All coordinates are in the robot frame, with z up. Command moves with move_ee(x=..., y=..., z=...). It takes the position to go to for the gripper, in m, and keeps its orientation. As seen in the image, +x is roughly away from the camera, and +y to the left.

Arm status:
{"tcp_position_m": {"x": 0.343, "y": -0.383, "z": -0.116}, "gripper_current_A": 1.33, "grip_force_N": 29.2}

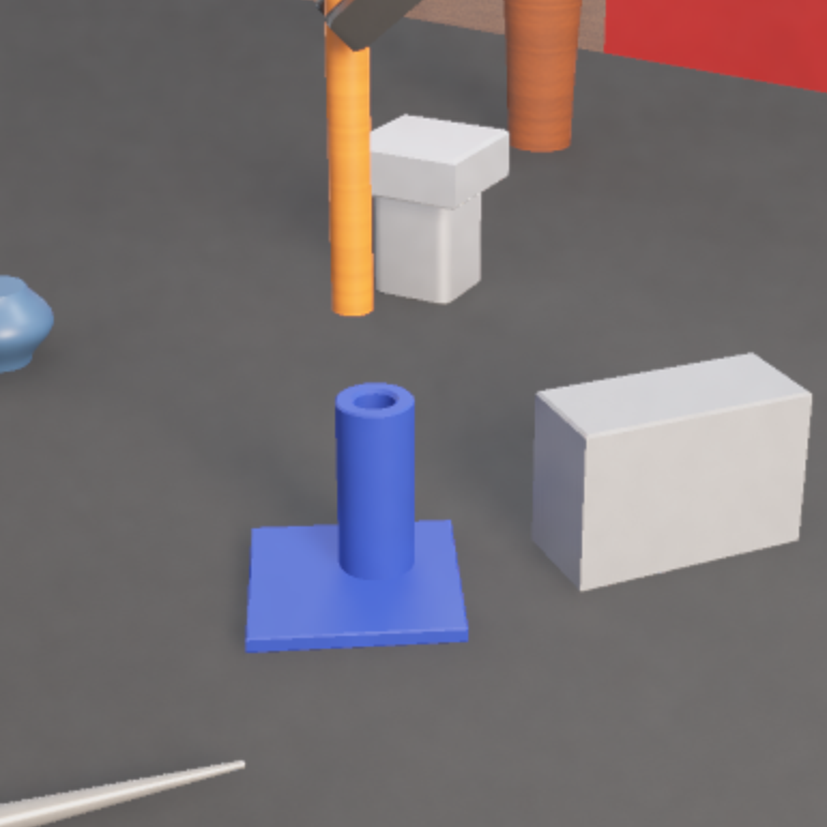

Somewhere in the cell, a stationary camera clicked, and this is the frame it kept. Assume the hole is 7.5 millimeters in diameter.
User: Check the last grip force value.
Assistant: 29.2 N
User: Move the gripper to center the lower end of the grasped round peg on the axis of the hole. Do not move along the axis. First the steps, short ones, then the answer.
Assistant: Now at {"x": 0.343, "y": -0.383, "z": -0.116}
Move by {"x": -0.003, "y": -0.004, "z": 0.000}
x: 0.343 - 0.003 = 0.340
y: -0.383 - 0.004 = -0.387
z: -0.116 + 0.000 = -0.116
So: move_ee(x=0.340, y=-0.387, z=-0.116)
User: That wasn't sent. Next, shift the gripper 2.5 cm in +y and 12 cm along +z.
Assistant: move_ee(x=0.343, y=-0.358, z=0.004)
